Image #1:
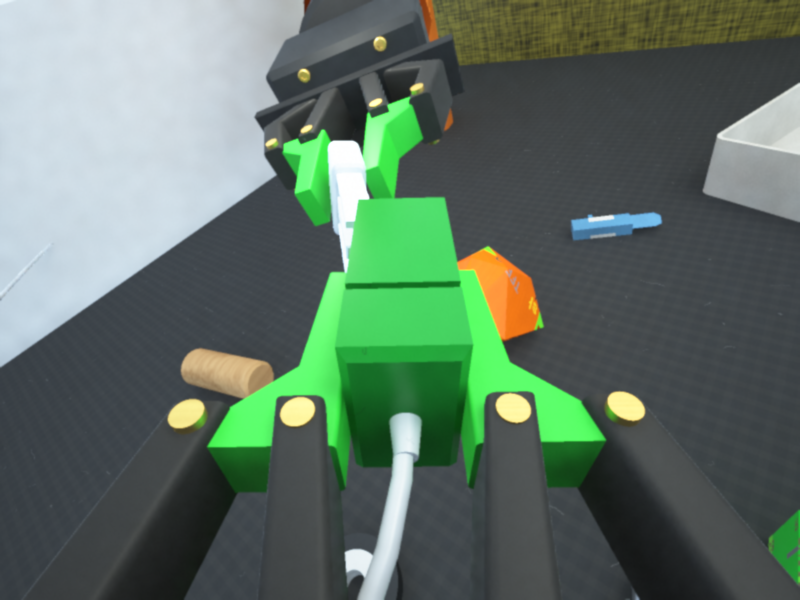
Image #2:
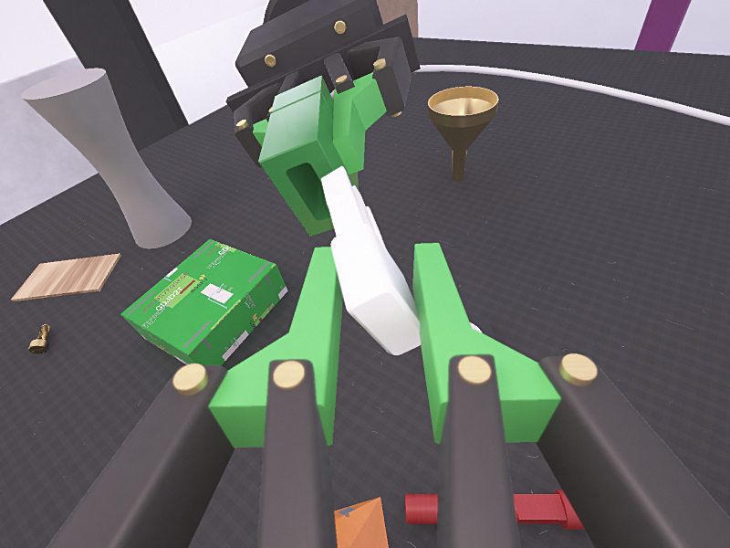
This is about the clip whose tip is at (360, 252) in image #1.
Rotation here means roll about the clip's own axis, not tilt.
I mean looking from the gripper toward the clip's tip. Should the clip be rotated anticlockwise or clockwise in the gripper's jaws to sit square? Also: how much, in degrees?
24° clockwise

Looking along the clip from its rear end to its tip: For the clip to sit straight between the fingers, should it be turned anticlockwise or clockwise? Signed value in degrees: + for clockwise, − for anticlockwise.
24

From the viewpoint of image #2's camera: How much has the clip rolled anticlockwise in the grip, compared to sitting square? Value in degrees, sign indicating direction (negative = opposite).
24

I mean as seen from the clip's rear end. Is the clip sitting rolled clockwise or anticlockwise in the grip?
anticlockwise
